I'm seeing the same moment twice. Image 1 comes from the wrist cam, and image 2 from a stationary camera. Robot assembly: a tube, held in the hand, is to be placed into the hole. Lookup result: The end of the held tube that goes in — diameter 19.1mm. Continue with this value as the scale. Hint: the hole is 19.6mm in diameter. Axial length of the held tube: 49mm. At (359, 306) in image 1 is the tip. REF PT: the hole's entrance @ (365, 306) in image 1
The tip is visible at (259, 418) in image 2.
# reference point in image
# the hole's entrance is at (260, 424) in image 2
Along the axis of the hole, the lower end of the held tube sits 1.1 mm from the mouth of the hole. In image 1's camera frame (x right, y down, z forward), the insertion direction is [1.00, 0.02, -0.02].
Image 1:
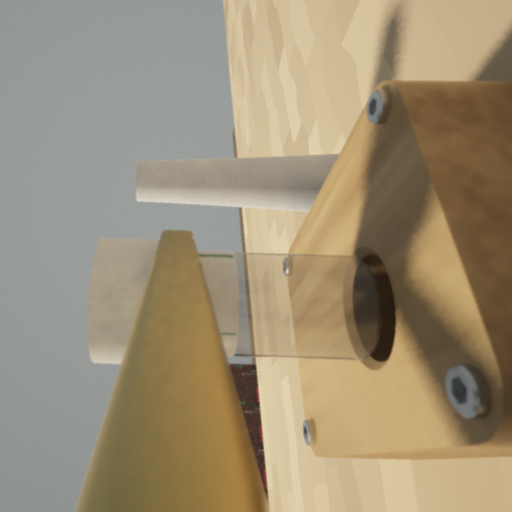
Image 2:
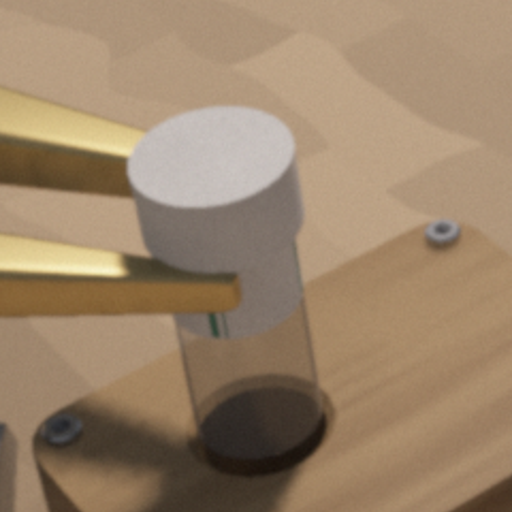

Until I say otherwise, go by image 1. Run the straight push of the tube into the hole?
Yes. It's lined up and straight, so guide it straight in.
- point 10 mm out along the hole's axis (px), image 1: (312, 305)
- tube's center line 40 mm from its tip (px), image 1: (147, 300)
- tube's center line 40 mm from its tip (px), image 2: (220, 207)
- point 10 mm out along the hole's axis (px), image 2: (251, 373)
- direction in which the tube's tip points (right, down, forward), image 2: [0.08, 0.82, 0.56]
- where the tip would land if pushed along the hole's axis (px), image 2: (260, 423)
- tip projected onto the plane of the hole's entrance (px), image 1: (365, 306)
